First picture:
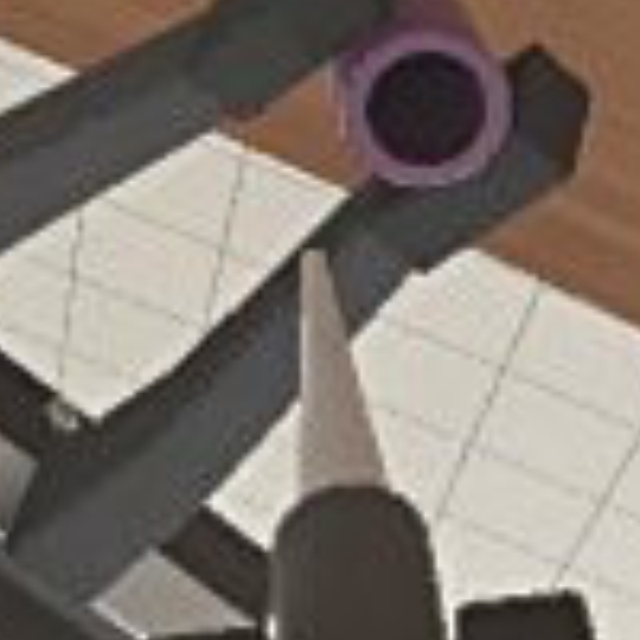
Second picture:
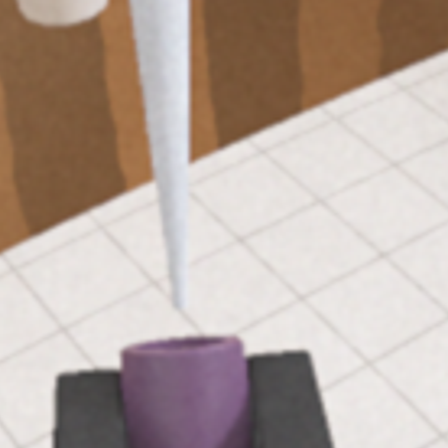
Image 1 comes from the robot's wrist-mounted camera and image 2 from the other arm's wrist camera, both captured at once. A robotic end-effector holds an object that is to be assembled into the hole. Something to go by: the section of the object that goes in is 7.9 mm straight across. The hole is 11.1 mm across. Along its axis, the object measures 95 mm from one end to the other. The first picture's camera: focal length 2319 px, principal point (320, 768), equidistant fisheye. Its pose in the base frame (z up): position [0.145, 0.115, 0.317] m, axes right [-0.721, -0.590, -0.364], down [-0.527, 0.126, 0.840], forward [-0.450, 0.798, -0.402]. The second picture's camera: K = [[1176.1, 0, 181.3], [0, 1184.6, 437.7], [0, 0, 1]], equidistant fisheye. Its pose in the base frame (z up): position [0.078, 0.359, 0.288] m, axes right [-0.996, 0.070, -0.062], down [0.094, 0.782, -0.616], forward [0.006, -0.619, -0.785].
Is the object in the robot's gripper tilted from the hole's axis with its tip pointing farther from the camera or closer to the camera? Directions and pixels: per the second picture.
farther

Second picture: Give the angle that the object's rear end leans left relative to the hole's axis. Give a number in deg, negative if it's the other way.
-1

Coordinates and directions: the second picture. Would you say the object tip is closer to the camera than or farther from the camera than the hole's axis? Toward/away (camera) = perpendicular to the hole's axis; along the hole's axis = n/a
closer

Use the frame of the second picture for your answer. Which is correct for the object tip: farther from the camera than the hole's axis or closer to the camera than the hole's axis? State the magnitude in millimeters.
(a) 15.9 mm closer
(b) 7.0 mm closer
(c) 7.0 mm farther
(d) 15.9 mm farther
a
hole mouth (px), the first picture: (426, 109)
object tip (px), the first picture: (313, 257)
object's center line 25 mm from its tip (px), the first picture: (331, 396)
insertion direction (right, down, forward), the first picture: [-0.10, -0.56, 0.82]
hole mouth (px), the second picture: (181, 343)
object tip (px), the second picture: (180, 307)
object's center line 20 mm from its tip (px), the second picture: (167, 118)
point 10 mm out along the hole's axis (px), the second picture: (173, 260)
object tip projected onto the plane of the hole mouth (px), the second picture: (185, 361)
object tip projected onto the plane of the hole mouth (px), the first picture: (306, 233)

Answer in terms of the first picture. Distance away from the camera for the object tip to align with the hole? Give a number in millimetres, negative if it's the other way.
-7.5

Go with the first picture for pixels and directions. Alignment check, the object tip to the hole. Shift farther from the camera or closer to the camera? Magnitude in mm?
7.5 mm closer
